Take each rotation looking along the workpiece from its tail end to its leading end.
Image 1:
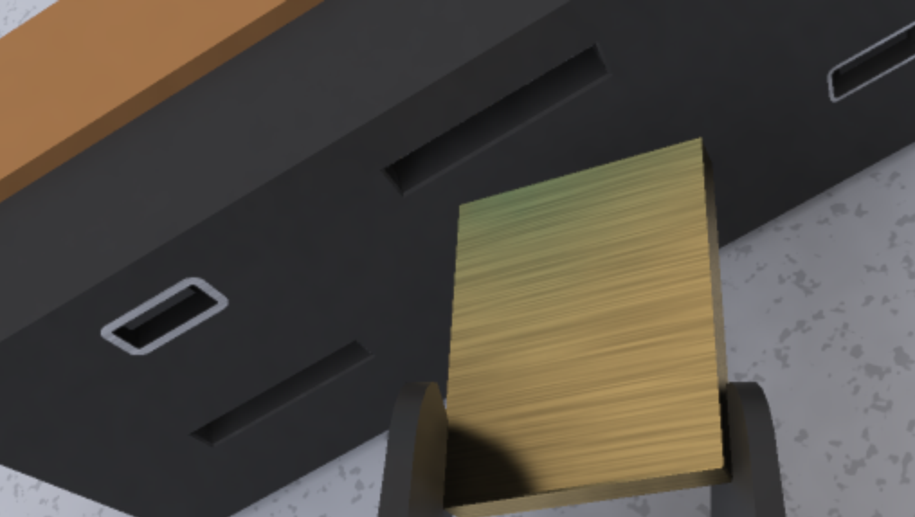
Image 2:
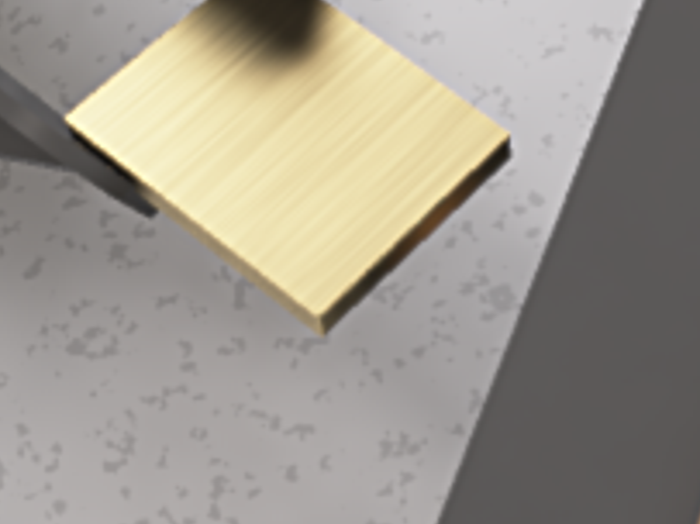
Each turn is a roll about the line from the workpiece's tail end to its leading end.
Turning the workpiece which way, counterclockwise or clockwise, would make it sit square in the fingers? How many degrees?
clockwise, 22.8 deg
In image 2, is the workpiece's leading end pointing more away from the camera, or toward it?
toward
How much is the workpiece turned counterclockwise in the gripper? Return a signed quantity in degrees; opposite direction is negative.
+22.8
